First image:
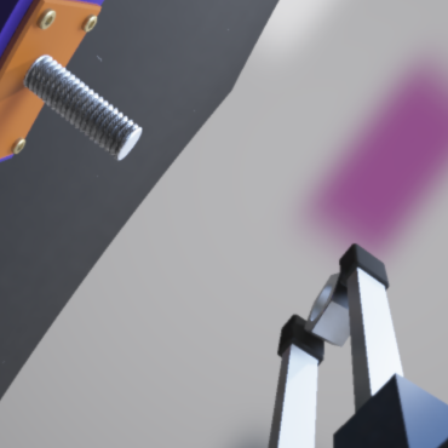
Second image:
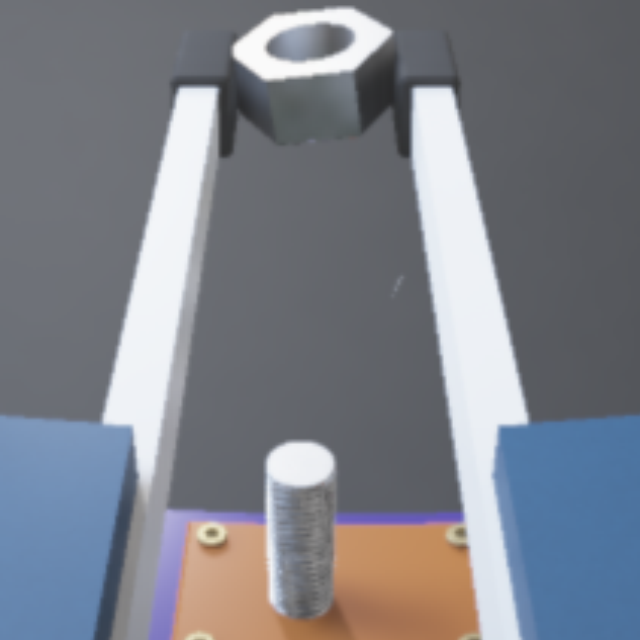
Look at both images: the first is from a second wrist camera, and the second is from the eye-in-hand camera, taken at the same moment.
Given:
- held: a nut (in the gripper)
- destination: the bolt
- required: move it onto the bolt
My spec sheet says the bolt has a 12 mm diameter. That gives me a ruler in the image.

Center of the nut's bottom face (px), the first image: [321, 301]
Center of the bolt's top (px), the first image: [130, 144]
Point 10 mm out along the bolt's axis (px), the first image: [157, 165]
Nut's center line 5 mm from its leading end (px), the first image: [336, 309]
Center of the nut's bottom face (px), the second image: [320, 107]
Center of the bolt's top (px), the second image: [300, 463]
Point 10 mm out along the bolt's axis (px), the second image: [300, 421]
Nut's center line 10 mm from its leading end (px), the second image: [310, 43]
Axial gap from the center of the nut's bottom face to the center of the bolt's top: 71.7 mm
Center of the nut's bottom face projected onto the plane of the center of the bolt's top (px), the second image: [319, 477]
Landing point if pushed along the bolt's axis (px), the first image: [120, 155]
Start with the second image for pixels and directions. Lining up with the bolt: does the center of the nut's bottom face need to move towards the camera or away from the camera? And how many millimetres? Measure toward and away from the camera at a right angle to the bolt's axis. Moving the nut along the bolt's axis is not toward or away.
Away, 3.4 mm
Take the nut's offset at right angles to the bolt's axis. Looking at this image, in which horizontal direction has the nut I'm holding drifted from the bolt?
To the right.
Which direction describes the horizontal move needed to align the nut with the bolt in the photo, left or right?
Left
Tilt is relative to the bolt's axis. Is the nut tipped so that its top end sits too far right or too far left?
left
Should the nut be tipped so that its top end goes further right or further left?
right
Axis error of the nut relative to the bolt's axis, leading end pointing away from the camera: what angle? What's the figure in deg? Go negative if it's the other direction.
1
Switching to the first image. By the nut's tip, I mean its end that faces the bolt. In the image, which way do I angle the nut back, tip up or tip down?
Tip up
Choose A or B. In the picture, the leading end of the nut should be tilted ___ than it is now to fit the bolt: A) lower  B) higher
B
